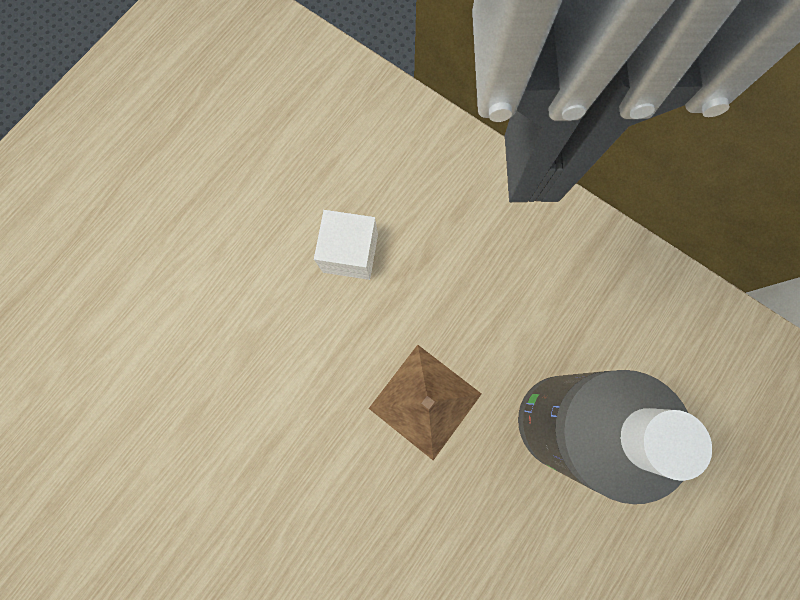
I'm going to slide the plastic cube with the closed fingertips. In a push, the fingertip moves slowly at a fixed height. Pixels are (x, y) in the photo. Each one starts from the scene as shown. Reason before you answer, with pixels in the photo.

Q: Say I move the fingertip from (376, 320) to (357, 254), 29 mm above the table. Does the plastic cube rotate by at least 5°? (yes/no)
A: Center of mass: (347, 246)
Looking along the push, its line passes 5 mm right of the center of mass.
Pushing on the right turns it counterclockwise.
Answer: yes

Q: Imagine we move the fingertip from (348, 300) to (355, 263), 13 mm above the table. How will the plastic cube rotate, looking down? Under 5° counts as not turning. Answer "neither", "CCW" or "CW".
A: Center of mass: (347, 246)
Looking along the push, its line passes 7 mm right of the center of mass.
Pushing on the right turns it counterclockwise.
Answer: CCW

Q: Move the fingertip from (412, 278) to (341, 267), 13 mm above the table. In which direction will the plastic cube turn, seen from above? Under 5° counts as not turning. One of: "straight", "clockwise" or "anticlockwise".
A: Center of mass: (347, 246)
Looking along the push, its line passes 15 mm left of the center of mass.
Pushing on the left turns it clockwise.
Answer: clockwise

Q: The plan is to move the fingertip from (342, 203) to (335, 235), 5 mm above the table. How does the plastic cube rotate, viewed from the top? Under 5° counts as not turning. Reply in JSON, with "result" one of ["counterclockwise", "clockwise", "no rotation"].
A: Center of mass: (347, 246)
Looking along the push, its line passes 13 mm right of the center of mass.
Pushing on the right turns it counterclockwise.
Answer: {"result": "counterclockwise"}

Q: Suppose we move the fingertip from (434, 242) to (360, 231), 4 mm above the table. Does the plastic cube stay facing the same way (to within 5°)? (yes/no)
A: Center of mass: (347, 246)
Looking along the push, its line passes 17 mm right of the center of mass.
Pushing on the right turns it counterclockwise.
Answer: no

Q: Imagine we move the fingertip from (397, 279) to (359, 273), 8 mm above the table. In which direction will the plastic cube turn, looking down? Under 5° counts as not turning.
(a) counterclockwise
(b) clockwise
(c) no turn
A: Center of mass: (347, 246)
Looking along the push, its line passes 17 mm left of the center of mass.
Pushing on the left turns it clockwise.
Answer: b

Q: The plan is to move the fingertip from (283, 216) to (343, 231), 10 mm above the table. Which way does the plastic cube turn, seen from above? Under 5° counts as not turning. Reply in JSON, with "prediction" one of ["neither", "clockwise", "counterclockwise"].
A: Center of mass: (347, 246)
Looking along the push, its line passes 13 mm left of the center of mass.
Pushing on the left turns it clockwise.
Answer: {"prediction": "clockwise"}

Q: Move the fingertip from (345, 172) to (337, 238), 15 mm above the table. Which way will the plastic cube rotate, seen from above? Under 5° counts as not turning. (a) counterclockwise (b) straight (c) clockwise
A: Center of mass: (347, 246)
Looking along the push, its line passes 9 mm right of the center of mass.
Pushing on the right turns it counterclockwise.
Answer: a
